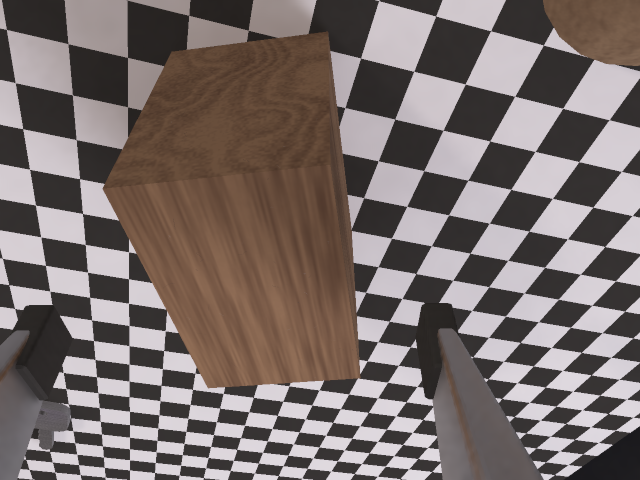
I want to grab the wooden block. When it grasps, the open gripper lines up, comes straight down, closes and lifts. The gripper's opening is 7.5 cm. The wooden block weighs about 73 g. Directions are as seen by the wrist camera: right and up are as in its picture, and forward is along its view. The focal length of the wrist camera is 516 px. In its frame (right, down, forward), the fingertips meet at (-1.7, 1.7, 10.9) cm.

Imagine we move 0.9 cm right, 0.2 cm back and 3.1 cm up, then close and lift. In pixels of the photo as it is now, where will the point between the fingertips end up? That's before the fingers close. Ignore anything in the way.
(280, 174)

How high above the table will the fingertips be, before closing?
3.2 cm

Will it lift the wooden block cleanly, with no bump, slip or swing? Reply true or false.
true
